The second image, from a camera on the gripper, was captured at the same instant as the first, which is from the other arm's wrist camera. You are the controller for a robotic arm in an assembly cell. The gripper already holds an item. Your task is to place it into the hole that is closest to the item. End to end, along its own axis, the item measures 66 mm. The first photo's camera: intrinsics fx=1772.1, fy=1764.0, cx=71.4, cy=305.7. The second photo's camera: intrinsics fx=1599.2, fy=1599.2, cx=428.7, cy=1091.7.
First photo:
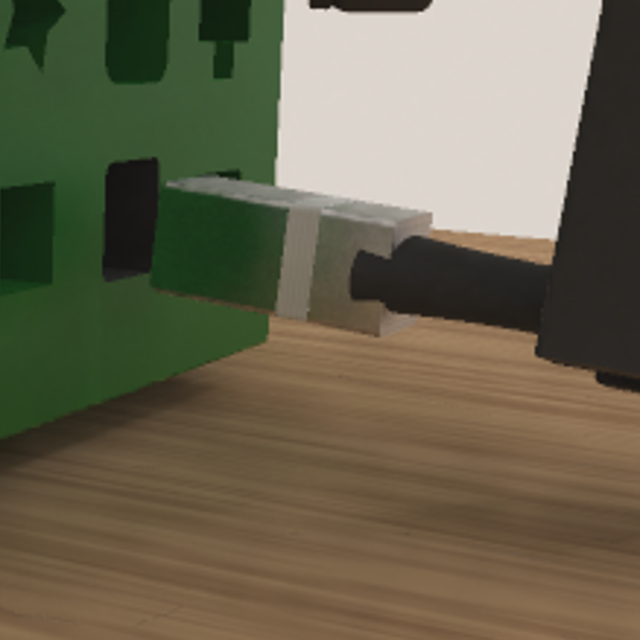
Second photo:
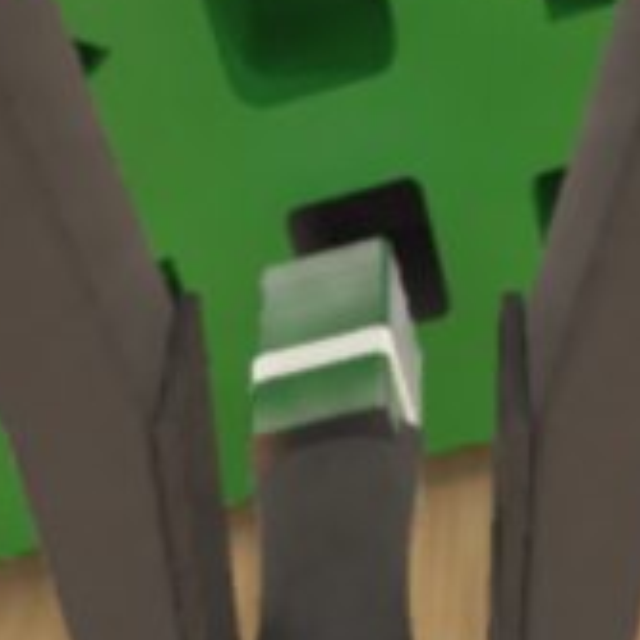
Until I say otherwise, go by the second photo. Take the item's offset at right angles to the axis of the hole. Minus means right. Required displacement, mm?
-2 mm
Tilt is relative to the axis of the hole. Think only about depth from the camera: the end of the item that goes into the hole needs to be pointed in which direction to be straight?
Away from the camera
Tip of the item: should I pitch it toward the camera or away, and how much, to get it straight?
Away, 5°
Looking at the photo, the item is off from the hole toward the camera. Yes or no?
No
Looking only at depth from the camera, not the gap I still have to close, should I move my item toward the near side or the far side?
Toward the near side.
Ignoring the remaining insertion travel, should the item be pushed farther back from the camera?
No.
